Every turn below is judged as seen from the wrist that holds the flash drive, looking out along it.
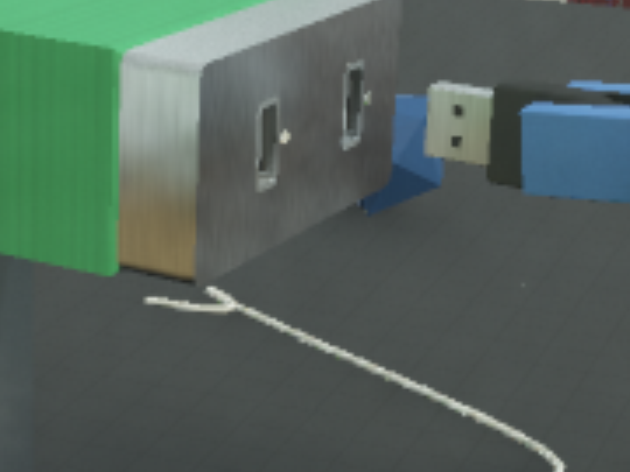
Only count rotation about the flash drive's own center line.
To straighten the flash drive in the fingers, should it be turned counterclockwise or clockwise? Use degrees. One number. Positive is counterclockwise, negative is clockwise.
0

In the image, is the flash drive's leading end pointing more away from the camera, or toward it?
Away
